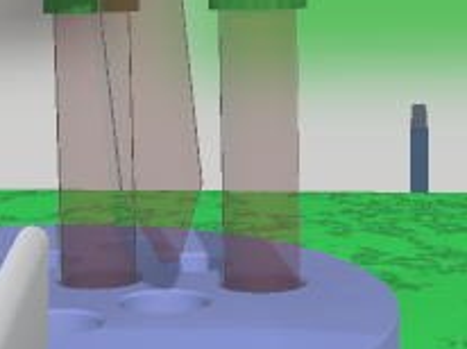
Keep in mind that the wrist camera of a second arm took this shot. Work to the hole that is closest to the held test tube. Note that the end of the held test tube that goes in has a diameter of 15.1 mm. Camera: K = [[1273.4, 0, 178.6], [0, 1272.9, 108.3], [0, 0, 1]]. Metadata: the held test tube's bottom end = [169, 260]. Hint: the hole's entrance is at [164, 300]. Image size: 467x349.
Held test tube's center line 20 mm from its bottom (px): [157, 153]
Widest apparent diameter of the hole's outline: 91 px
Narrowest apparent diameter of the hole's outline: 23 px
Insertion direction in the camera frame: [0.02, 0.99, 0.10]
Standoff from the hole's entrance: 8.2 mm
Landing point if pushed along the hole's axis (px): [170, 303]
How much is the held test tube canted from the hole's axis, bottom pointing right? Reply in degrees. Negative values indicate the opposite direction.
5
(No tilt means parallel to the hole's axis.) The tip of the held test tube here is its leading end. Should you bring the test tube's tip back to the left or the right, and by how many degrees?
The left, 5°
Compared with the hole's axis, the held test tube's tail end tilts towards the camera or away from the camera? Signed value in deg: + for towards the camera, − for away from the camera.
2
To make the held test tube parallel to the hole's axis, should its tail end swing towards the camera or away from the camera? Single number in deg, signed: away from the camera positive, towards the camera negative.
2
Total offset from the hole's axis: 2.6 mm
